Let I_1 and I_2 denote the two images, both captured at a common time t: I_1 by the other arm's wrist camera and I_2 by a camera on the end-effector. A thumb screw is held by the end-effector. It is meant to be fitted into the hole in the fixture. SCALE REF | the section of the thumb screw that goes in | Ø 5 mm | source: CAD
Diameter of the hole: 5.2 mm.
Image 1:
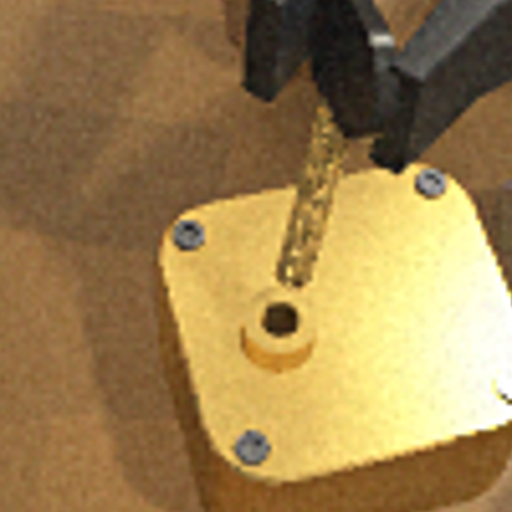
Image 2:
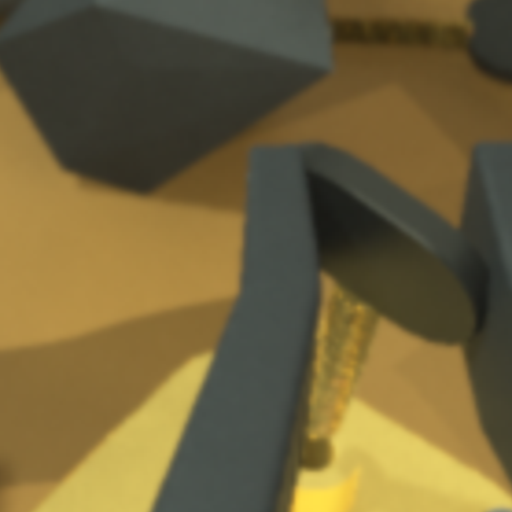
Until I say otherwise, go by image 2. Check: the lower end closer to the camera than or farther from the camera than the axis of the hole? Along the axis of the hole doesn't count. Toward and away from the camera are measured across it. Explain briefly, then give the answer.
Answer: Image 2: lower end at [319, 416], hole at [310, 449]
Image 1: lower end at [292, 278], hole at [280, 319]
Let g be the gap along the axis, d the offset away from image 2's camera, and s the offset to the right in image 2
s ≈ 0.5 mm
In image 2 it looks 3.3 mm out along the axis: 0.62 g + 0.78 d = 3.3
In image 1 it looks 5.6 mm out along the axis: 0.48 g - 0.69 d + 0.54 s = 5.6
Solving: g = 8.0 mm, d = -2.1 mm
=> closer
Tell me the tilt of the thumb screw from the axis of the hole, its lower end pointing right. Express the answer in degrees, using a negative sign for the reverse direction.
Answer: -5
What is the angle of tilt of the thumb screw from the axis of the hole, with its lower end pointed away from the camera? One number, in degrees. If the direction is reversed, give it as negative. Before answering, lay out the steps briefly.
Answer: Lower end at [319, 416]
30 mm back along its center line: [364, 283]
If it were straight, that would be at [341, 204]
The difference has a component of 65.8 px closer to the camera
At about 7.95 px/mm, that's 65.8 / 7.95 = 8.3 mm
Its tail end leans asin(8.3 / 30) = 16° that way, so its lower end points farther from the camera
=> 16
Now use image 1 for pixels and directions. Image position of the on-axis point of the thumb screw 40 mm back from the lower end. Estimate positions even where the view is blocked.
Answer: [356, 39]
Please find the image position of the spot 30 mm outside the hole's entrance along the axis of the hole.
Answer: [294, 200]
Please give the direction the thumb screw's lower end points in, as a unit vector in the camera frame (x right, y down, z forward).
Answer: [-0.17, 0.73, 0.66]
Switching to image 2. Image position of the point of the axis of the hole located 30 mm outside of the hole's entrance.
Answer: [331, 248]
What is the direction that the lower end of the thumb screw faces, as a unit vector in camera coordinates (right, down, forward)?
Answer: [-0.03, 0.60, 0.80]
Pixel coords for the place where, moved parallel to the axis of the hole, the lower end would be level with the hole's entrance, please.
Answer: [313, 466]
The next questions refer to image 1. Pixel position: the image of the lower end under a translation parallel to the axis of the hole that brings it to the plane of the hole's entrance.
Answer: [288, 307]
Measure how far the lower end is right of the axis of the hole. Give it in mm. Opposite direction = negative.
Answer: 0.9
